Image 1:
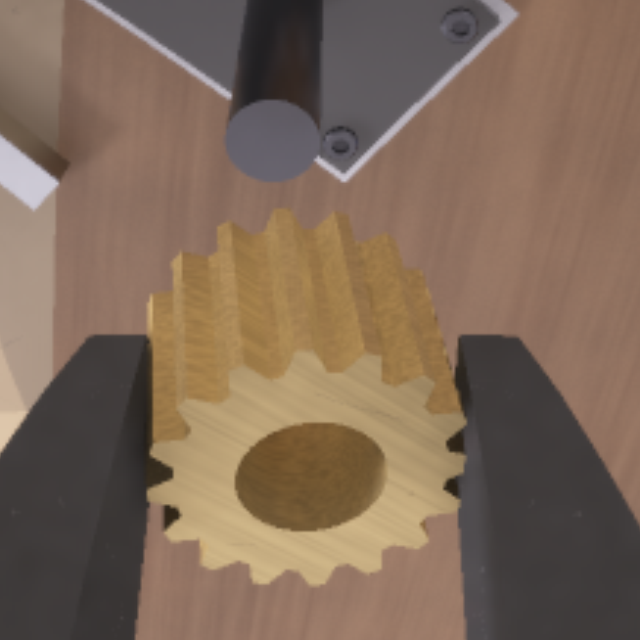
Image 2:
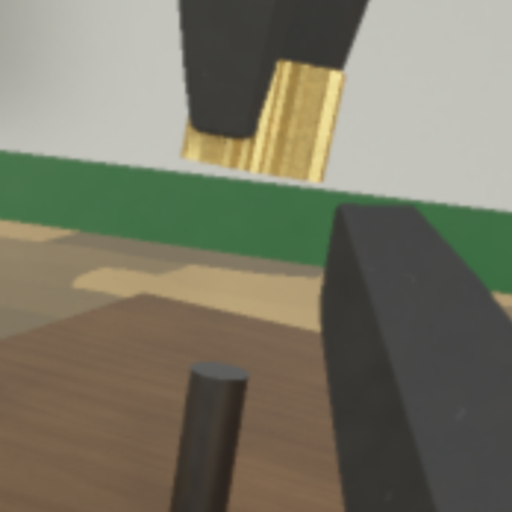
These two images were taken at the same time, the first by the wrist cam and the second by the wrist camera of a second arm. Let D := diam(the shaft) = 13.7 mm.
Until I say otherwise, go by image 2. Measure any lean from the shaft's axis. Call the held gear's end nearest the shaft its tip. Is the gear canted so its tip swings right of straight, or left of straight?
Left
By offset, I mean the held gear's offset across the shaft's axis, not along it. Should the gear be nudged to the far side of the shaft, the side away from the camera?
No
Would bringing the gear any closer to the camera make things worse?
No
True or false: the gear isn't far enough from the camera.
False
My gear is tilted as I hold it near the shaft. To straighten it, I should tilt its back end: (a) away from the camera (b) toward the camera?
b
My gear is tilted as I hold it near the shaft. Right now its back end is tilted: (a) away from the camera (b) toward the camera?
a
